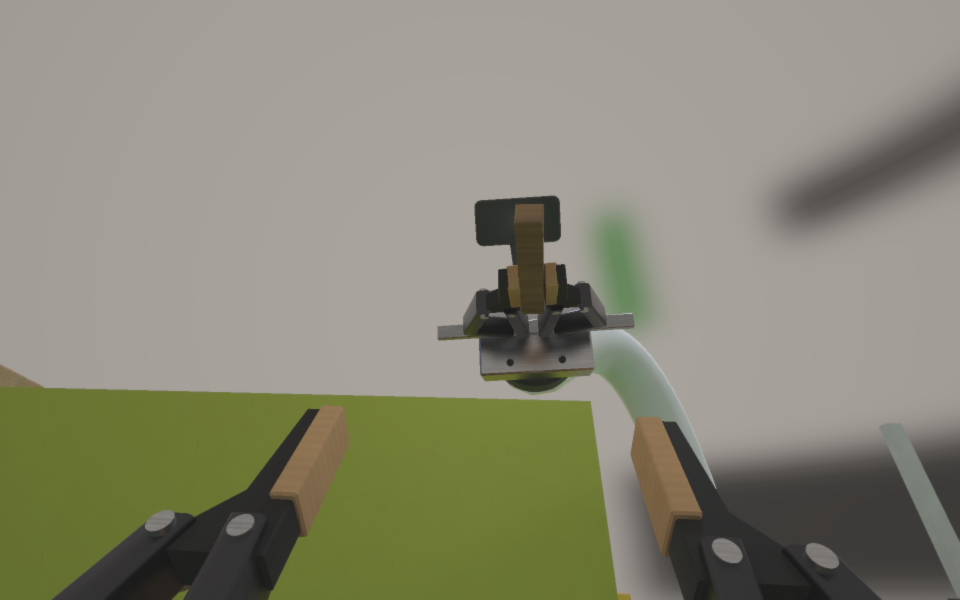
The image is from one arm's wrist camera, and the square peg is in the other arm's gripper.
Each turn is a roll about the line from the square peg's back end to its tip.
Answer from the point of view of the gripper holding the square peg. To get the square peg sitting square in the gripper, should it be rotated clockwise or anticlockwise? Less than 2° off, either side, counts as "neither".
clockwise
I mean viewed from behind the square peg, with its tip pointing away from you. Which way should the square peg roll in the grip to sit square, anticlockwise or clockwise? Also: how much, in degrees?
clockwise, 5.8°
